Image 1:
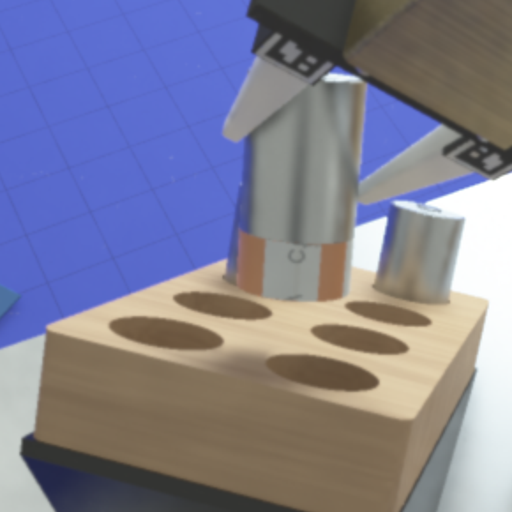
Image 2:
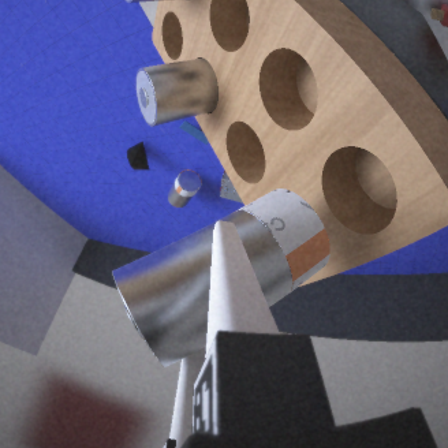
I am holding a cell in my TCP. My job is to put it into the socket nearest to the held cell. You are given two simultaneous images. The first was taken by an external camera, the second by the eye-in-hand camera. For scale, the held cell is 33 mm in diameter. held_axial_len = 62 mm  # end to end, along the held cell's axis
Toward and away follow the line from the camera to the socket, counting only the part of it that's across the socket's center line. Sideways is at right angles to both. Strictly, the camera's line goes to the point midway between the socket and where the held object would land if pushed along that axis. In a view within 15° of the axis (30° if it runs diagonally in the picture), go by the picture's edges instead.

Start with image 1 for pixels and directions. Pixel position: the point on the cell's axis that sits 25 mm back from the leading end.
[299, 203]
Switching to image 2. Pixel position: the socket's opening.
[356, 192]
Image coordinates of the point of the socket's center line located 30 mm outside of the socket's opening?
[300, 226]
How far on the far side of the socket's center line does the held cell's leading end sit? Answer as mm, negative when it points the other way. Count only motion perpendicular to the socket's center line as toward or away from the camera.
13.3
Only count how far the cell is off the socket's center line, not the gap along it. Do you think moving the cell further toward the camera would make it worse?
No
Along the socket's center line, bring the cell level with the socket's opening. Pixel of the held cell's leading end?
[335, 206]
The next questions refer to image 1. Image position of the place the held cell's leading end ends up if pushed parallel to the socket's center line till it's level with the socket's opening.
[280, 361]
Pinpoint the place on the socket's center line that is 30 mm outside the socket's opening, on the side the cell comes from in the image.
[341, 274]
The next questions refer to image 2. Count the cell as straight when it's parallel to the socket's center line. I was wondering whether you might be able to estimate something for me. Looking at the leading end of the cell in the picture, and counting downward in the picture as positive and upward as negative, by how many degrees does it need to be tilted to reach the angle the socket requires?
+3°
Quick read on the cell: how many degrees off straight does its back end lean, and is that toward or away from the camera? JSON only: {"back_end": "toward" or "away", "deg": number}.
{"back_end": "away", "deg": 5}
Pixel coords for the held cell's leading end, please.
[296, 230]
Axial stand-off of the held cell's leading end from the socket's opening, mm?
22.4 mm
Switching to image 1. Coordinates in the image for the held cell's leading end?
[293, 288]
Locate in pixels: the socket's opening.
[323, 371]
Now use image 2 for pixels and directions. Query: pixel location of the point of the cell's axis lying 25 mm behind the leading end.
[238, 266]
